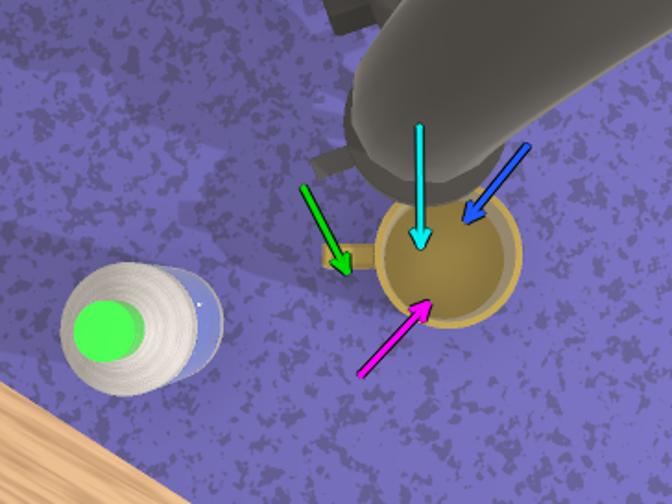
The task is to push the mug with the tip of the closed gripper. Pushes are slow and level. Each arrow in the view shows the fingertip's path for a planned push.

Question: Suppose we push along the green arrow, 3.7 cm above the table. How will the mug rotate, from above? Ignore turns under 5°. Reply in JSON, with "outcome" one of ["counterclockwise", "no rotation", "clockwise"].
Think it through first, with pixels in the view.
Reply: The push goes from [303, 187] to [346, 271].
In the view, it goes mostly down.
The center of mass is at [434, 256].
The push's line passes left of the center of mass.
Pushing down, left of the center of mass, turns it counterclockwise.
Answer: {"outcome": "counterclockwise"}
